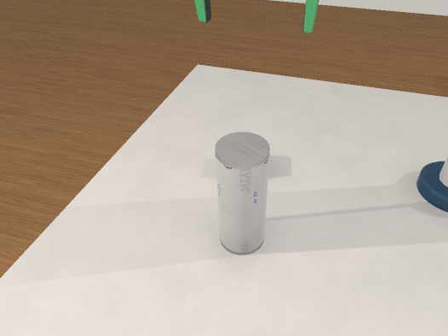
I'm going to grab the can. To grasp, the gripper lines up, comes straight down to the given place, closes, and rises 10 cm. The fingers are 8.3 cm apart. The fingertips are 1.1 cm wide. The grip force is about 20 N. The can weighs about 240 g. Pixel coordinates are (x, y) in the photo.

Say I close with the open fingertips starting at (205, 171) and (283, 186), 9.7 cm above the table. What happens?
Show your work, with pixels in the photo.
Way in: clear.
The fingers overlap it by 3.7 cm from their tips.
Width at the pads: 5.2 cm
Once gripped, the pads press on it head-on.
Weight: about 240 g
Center of mass: (242, 197), 0.2 cm horizontally from the middle of where it's gripped
The pads can hold that.
Answer: It's held firmly, and lifts cleanly.
